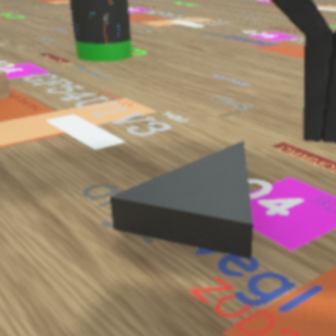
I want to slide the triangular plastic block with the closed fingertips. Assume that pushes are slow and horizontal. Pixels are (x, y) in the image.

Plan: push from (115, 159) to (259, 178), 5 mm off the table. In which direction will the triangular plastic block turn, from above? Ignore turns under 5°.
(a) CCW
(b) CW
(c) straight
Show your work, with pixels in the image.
In the image, it goes mostly right.
The center of mass is at (204, 197). Projected to the push's height, it's at (204, 202).
The push's line passes above the center of mass.
Pushing right, above the center of mass, turns it clockwise.
Answer: b
